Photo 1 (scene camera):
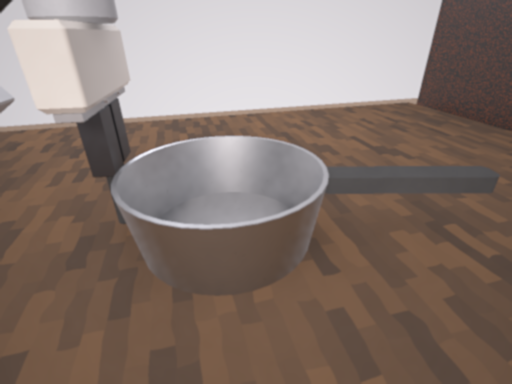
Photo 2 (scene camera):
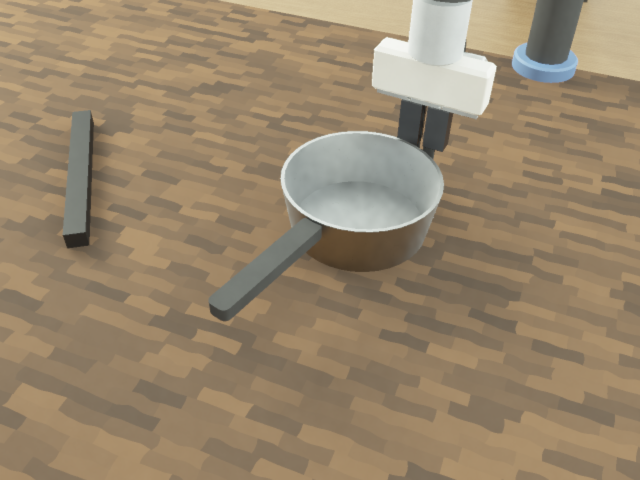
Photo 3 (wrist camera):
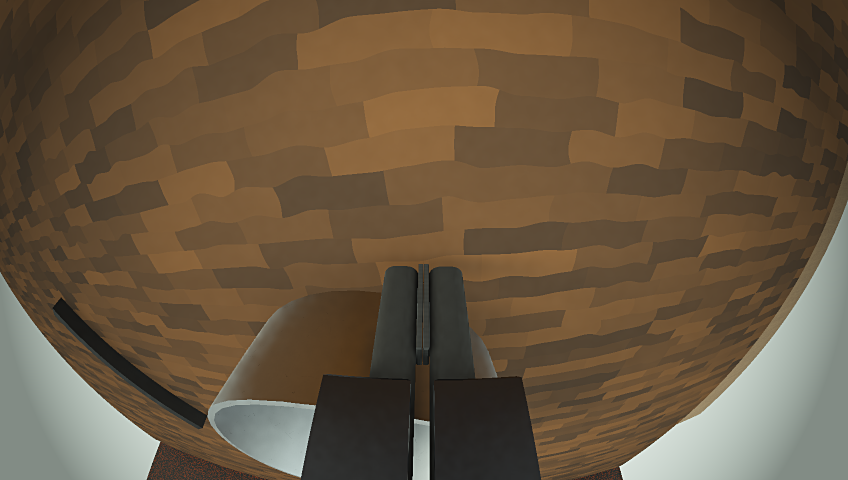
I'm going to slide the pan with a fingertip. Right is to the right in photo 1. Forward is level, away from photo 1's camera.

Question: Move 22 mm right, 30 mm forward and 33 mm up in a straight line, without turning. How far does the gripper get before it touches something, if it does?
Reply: About 3 mm
